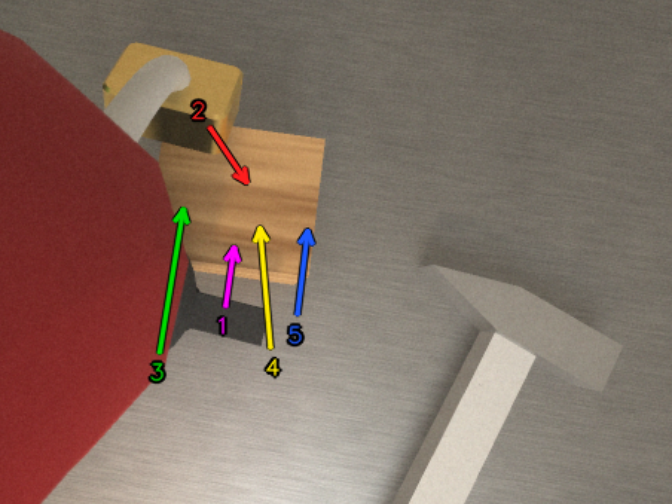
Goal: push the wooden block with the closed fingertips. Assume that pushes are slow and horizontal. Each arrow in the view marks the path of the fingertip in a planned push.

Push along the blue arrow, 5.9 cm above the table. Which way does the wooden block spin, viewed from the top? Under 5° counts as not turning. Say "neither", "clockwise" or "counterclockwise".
counterclockwise
